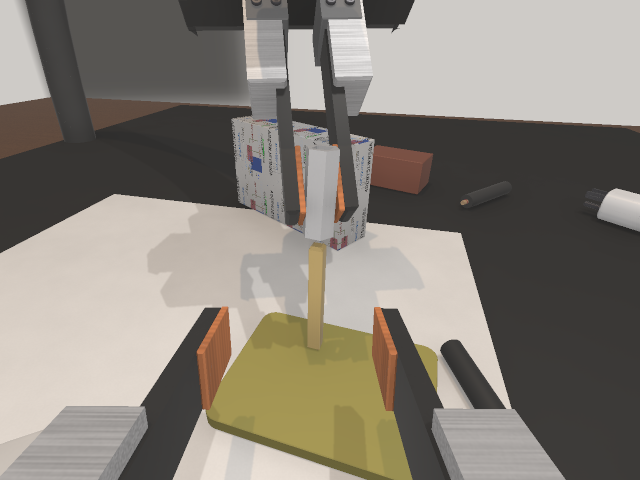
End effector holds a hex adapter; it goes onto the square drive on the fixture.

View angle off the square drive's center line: 60.4°
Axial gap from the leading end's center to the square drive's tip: 5.6 mm
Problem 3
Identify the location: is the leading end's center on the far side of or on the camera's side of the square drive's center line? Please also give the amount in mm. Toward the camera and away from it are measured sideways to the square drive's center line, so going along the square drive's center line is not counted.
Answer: Camera's side, 1.2 mm
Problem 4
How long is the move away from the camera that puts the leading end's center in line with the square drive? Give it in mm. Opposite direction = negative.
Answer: 1.2
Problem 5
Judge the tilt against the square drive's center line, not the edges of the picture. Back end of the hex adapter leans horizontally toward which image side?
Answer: Right
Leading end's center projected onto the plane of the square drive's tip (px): [317, 246]
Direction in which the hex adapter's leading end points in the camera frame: [-0.05, 0.90, 0.43]
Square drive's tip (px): [317, 244]
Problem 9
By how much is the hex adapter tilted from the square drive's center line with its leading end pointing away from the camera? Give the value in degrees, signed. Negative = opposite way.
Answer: -3.5
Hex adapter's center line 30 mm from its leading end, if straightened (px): [319, 164]
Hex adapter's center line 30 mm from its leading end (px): [322, 162]
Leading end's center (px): [317, 234]
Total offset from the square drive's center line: 1.2 mm
